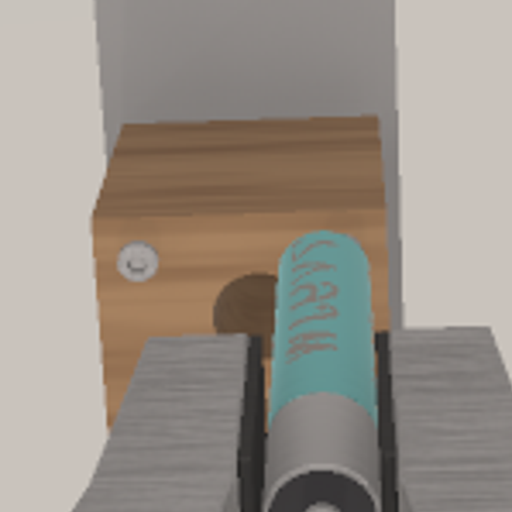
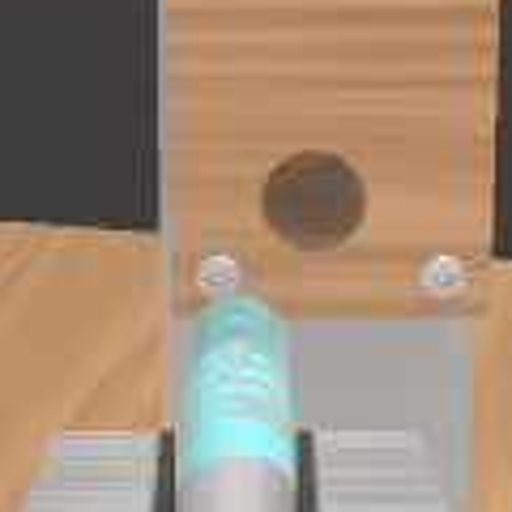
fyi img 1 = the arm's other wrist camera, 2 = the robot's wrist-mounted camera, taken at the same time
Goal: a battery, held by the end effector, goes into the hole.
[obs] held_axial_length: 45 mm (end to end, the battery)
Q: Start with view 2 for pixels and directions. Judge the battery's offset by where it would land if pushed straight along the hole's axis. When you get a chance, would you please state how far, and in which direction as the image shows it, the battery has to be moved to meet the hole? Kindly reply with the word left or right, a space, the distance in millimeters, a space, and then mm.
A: right 8.9 mm
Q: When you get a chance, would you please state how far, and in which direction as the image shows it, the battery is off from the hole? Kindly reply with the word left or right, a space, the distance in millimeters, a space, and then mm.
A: left 8.9 mm
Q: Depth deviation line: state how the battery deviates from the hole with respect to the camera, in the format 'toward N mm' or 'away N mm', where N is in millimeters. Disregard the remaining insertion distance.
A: away 11.1 mm
